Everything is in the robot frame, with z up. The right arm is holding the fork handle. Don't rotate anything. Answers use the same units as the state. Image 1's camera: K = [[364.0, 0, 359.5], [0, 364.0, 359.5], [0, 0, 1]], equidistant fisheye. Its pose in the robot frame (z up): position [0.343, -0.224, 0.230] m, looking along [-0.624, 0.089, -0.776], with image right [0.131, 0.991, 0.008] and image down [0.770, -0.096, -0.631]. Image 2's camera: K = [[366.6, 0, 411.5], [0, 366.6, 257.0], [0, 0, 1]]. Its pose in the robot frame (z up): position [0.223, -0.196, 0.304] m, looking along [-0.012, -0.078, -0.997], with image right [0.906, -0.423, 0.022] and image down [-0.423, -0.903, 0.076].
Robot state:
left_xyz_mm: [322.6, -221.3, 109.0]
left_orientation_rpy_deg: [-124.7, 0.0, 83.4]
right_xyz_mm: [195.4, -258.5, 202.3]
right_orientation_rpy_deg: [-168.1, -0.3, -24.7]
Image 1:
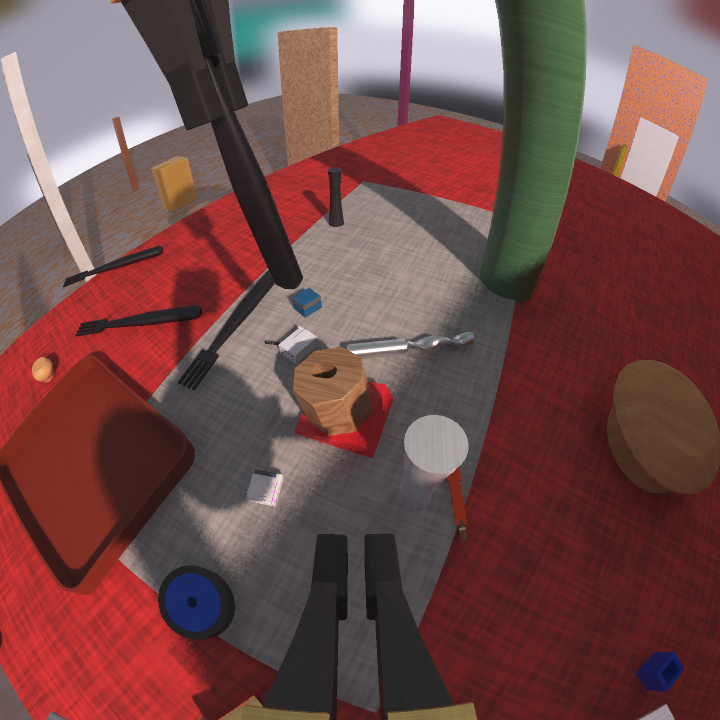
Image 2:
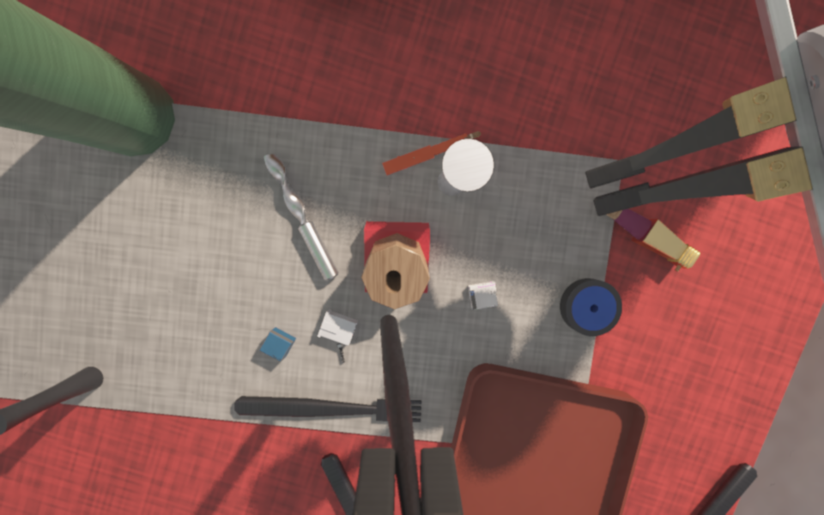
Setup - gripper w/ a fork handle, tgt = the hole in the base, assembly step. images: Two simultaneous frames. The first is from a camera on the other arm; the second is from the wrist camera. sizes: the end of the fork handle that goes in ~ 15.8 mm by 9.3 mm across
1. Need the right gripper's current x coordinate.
195.4

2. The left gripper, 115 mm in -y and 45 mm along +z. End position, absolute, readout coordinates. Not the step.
[322.6, -336.3, 154.0]

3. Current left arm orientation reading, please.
[-124.7, 0.0, 83.4]

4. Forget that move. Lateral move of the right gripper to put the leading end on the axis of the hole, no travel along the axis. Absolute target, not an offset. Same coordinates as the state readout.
[195.8, -258.7, 202.3]
